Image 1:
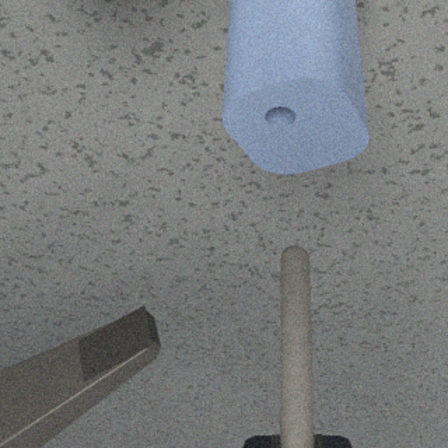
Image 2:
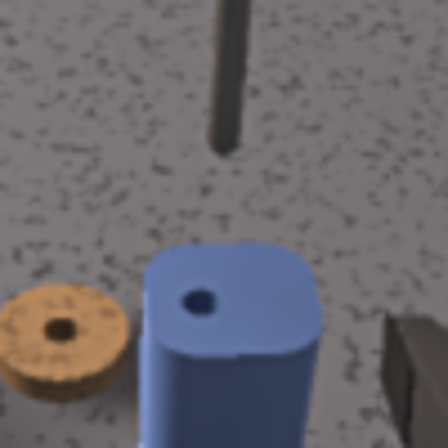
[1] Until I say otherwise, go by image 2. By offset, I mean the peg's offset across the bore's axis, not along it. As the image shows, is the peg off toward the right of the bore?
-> Yes
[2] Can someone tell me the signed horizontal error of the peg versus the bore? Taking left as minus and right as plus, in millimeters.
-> +1.7 mm
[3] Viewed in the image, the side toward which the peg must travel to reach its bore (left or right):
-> Left
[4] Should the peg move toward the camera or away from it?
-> toward
